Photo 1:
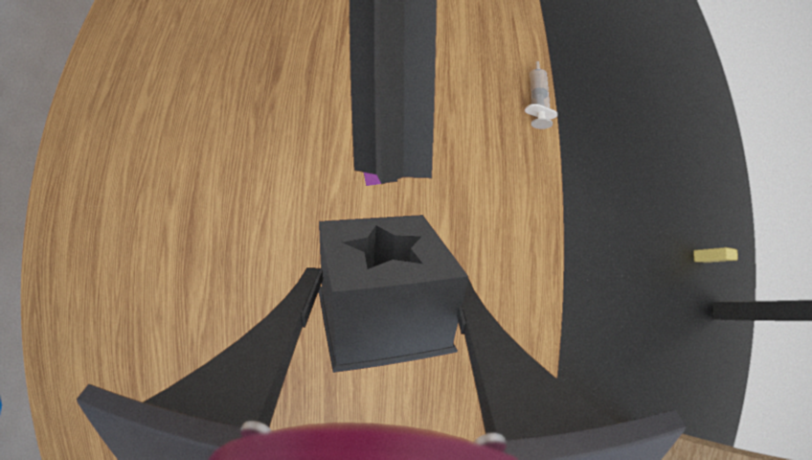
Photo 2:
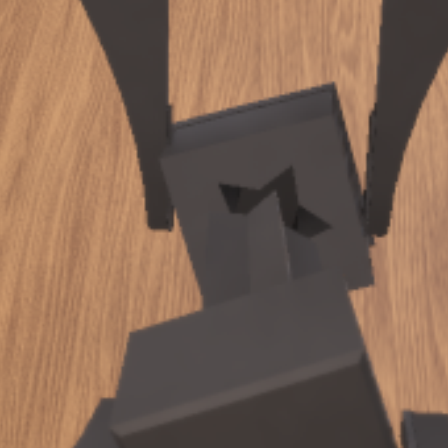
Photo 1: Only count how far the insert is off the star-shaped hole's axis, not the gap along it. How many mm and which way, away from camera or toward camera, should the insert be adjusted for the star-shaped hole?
4 mm away from the camera.
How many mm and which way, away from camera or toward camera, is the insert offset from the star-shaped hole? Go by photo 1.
4 mm toward the camera.
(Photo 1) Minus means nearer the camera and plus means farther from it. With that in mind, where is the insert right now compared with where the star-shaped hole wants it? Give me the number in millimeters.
-4 mm
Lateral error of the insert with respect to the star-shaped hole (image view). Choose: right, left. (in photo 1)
Right
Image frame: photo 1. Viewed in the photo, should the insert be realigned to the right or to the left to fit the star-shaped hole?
Left
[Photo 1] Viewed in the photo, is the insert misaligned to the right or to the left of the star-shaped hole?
Right
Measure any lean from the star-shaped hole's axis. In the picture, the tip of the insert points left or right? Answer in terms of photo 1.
right
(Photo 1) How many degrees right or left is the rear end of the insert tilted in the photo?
4° left.
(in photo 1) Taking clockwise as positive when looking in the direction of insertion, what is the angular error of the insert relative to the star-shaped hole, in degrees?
-3°
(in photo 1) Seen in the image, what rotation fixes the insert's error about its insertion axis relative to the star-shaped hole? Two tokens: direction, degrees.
clockwise 3
